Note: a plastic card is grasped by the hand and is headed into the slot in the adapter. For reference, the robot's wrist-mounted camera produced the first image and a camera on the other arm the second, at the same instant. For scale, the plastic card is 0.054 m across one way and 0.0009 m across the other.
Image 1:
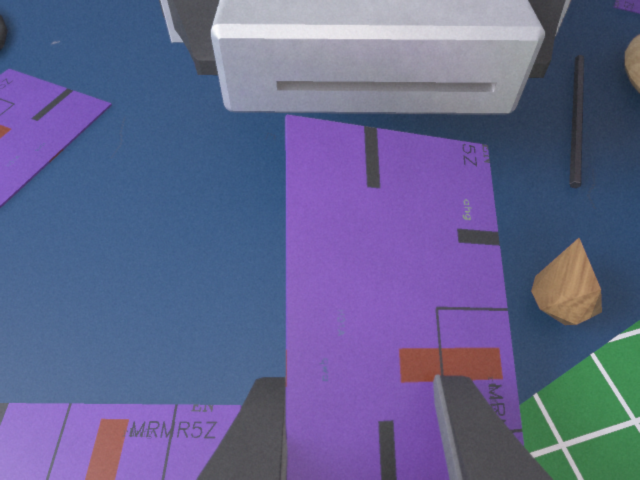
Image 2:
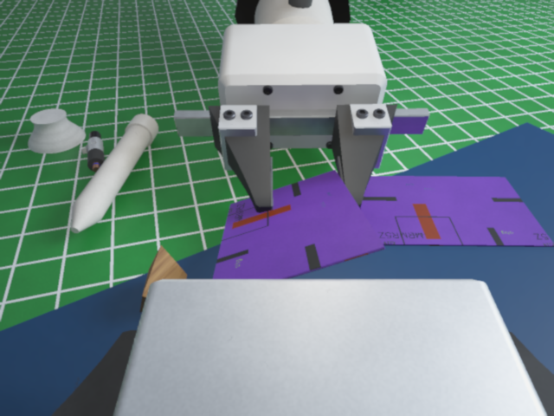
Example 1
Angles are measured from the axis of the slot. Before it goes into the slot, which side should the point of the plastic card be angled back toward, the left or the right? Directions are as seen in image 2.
It should be angled back toward the left.

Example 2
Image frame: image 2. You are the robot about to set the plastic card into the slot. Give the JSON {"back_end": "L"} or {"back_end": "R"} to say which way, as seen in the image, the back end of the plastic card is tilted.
{"back_end": "L"}

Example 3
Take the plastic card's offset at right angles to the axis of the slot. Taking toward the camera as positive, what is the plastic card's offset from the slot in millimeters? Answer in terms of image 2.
-3.2 mm

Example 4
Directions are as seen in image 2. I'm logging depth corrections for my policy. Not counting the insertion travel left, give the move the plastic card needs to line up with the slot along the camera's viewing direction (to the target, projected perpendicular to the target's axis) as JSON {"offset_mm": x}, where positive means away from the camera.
{"offset_mm": -3.2}

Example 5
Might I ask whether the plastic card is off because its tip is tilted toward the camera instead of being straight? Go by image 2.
Yes

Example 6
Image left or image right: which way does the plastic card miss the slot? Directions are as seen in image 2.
Image left

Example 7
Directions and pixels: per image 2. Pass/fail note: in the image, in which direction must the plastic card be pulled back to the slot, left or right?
Right
